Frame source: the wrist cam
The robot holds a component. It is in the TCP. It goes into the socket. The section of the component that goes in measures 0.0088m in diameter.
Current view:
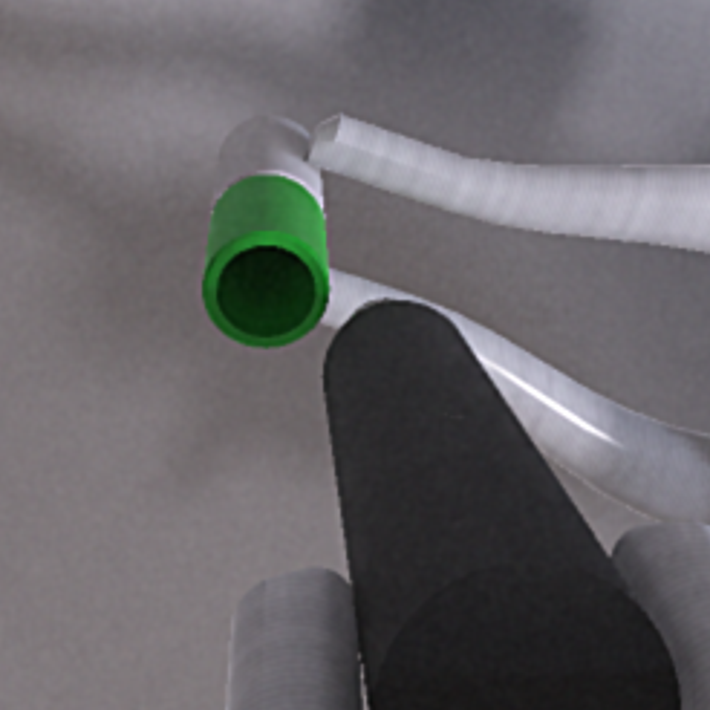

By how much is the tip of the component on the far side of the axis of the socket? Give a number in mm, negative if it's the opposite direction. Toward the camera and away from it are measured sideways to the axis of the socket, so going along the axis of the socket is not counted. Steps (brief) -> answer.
Leading end at (385, 340), socket at (266, 291)
Gap along the axis ≈ 1.2 mm
Pushed straight in, it lands at (384, 335)
Its miss has a component of 52.8 px to the far side
Scale that way ≈ 9.07 px/mm
Offset = 52.8 / 9.07 = 5.8 mm
So: 5.8
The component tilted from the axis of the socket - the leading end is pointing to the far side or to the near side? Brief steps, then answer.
Leading end at (385, 340)
50 mm back along its center line: (437, 478)
If it were straight, that would be at (433, 648)
The difference has a component of 155.9 px to the near side
At about 12.66 px/mm, that's 155.9 / 12.66 = 12.3 mm
Its tail end leans asin(12.3 / 50) = 14° that way, so its leading end points to the far side
So: Far side
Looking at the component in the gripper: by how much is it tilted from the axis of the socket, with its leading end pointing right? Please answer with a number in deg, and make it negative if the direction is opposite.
-1
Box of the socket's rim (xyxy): [216, 245, 315, 337]
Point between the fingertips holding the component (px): (483, 582)
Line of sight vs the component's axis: 12°
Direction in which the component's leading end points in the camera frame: [-0.06, -0.03, 1.00]
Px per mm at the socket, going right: 9.9
